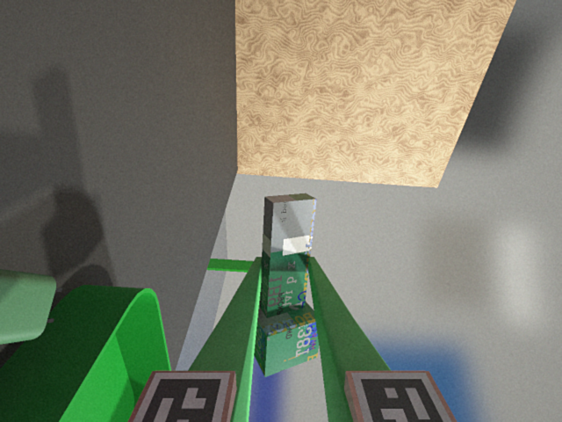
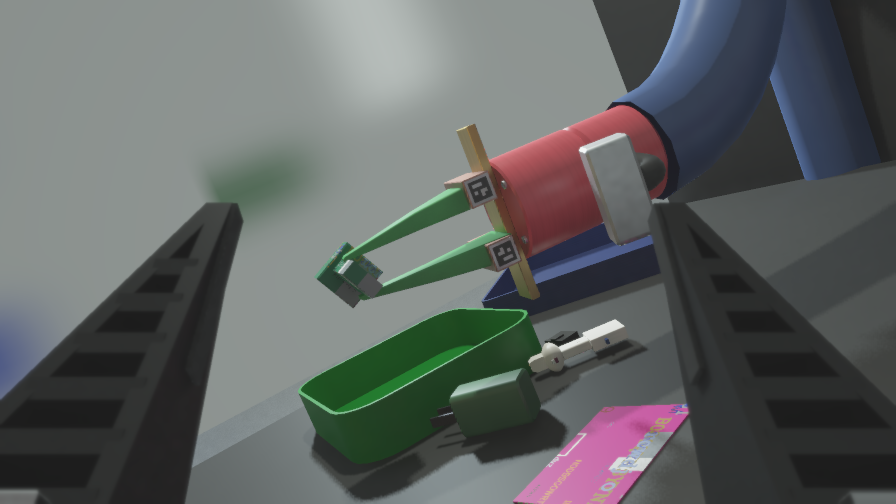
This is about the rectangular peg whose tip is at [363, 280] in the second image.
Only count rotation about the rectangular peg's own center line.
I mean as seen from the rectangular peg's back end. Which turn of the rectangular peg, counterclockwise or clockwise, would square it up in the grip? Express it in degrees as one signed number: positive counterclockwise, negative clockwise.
+26.7
